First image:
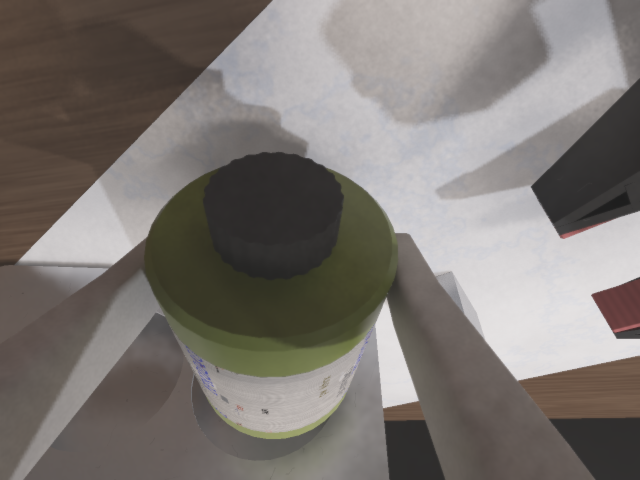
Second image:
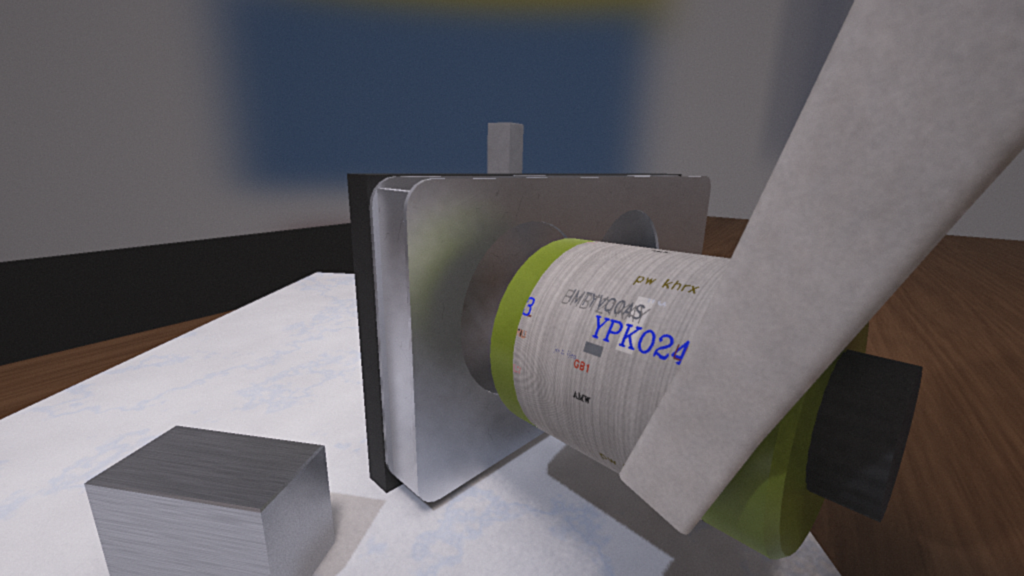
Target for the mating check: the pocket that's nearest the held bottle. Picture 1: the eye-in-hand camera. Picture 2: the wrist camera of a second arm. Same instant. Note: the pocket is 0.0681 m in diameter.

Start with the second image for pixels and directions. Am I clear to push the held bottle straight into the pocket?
No. Swing the held bottle's rear end 4° to the far side, pivoting on its leading end. Move the held bottle 3.7 mm toward the top of the picture and 6.0 mm to the far side. Then slide it straight in.
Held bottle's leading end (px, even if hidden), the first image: (278, 356)
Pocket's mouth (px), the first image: (266, 376)
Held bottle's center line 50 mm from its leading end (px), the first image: (277, 292)
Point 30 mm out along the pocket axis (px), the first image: (259, 345)
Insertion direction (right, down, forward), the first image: [0.00, 0.68, 0.73]
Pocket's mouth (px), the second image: (528, 310)
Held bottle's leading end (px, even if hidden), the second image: (557, 329)
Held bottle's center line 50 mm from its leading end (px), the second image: (698, 376)
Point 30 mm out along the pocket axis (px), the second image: (594, 330)
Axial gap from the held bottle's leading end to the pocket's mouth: 19.4 mm
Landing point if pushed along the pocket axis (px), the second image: (516, 316)
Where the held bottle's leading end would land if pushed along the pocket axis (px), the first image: (281, 374)
